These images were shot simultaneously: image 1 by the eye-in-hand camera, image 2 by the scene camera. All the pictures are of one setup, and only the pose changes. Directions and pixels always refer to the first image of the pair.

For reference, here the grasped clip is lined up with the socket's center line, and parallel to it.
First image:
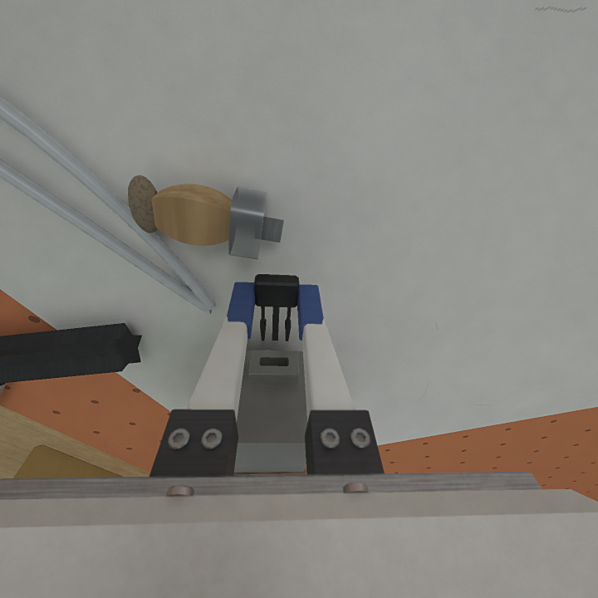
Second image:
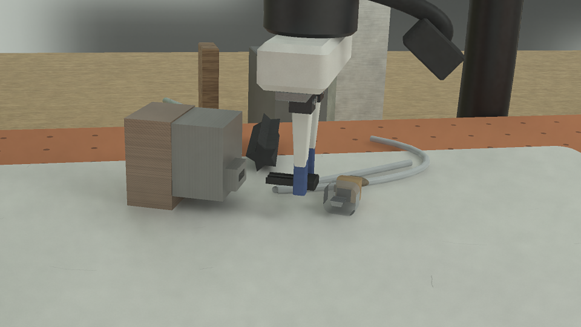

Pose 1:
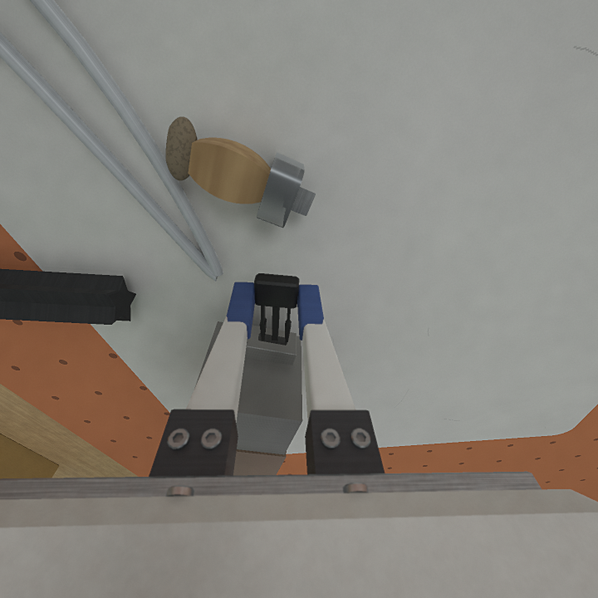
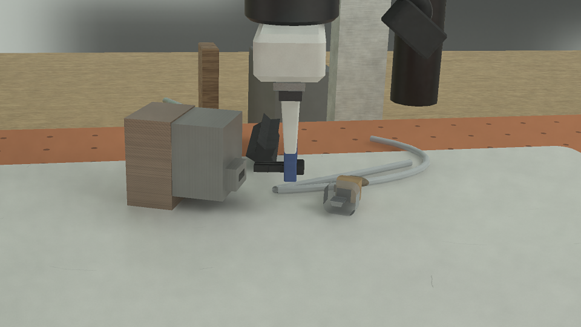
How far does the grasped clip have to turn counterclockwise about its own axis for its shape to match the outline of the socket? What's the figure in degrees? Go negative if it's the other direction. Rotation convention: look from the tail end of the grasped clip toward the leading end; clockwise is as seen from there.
2.4
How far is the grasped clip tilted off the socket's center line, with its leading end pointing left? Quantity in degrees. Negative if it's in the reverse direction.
-9.9
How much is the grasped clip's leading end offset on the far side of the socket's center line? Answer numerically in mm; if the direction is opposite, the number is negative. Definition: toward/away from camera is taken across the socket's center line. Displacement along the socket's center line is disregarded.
-8
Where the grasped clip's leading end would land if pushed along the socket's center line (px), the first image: (271, 349)
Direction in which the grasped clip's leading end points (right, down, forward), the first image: [-0.07, 0.76, 0.65]

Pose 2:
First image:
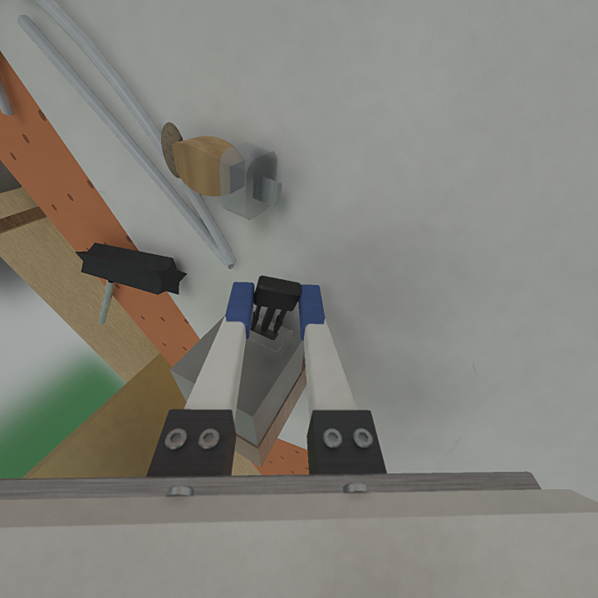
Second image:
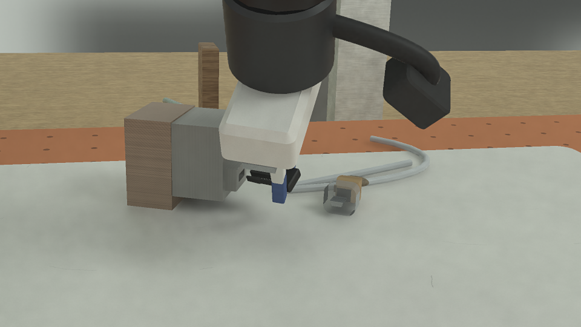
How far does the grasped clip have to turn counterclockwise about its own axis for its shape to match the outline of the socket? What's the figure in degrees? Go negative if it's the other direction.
-29.3
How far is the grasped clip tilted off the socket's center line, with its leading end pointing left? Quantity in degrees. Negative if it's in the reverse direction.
13.1
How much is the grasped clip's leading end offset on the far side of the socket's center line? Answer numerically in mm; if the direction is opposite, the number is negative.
-5
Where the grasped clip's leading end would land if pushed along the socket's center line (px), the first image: (264, 337)
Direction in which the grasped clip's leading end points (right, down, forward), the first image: [-0.29, 0.57, 0.77]

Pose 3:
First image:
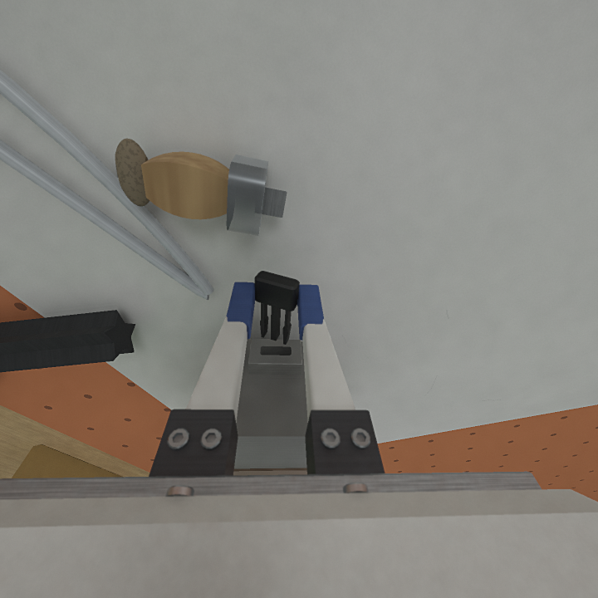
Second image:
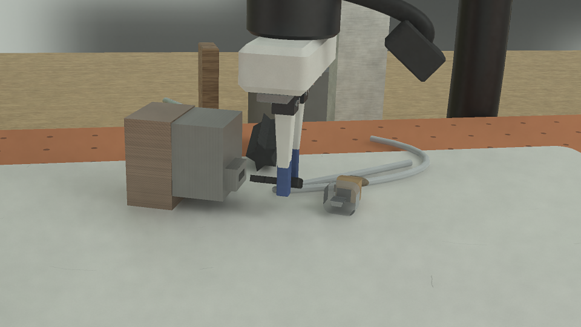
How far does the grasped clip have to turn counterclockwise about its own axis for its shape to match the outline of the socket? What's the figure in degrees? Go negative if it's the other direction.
21.6
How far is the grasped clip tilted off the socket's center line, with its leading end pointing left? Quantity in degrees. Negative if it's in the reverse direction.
0.0
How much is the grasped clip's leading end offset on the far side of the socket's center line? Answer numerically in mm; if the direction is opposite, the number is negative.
2
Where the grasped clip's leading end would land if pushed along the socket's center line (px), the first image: (274, 347)
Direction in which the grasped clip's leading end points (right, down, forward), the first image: [-0.07, 0.76, 0.65]
